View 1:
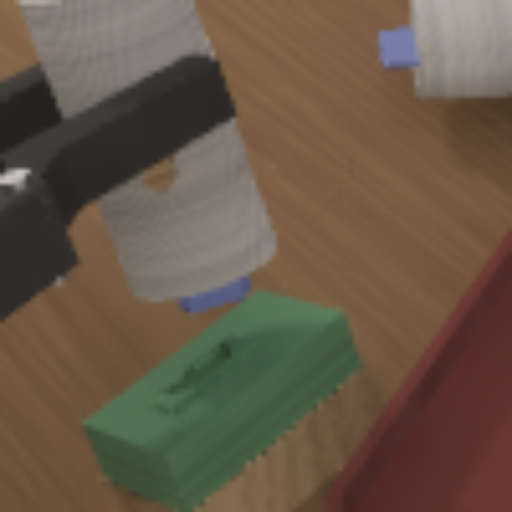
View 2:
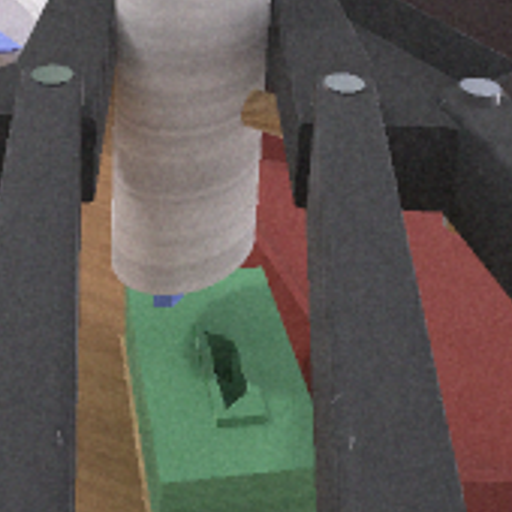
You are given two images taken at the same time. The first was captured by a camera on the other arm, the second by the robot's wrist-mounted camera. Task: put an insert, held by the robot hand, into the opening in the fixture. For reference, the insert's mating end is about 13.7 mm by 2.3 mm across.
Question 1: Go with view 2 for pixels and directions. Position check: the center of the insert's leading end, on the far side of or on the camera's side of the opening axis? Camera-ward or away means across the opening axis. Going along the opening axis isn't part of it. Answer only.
Far side
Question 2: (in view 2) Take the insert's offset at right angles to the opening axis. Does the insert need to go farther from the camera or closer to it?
Closer to the camera, by 10 mm.
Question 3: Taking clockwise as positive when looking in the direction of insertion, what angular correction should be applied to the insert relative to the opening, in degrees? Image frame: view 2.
-39.1°
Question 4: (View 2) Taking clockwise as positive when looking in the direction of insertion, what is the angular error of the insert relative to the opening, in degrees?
39.1°
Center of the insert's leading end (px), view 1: (217, 303)
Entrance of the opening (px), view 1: (201, 370)
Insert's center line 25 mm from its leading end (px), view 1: (173, 184)
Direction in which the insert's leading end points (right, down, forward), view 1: [0.28, 0.87, 0.40]
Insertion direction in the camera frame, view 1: [0.29, 0.87, 0.40]
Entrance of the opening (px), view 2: (227, 366)
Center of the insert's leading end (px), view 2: (182, 287)
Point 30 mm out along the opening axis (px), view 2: (237, 188)
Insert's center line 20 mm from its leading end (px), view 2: (187, 174)
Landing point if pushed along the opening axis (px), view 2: (181, 319)
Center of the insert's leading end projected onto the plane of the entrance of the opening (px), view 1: (227, 330)
